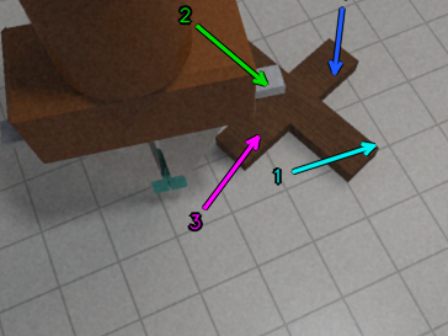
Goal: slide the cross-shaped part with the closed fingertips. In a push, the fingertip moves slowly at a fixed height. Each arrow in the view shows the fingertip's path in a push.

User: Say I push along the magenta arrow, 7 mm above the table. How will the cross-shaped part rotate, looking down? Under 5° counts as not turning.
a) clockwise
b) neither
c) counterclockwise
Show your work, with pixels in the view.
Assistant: The push goes from (204, 207) to (257, 137).
In the view, it goes mostly up.
The center of mass is at (288, 102).
The push's line passes through the center of mass.
Pushing up, through the center of mass, slides it with almost no turn.
Answer: b
